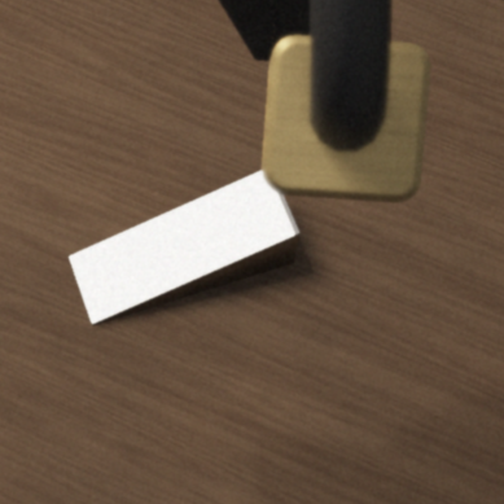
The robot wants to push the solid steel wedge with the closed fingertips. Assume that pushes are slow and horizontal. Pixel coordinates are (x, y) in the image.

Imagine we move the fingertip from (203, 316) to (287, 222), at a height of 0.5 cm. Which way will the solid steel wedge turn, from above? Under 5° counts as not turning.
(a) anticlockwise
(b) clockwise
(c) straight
a
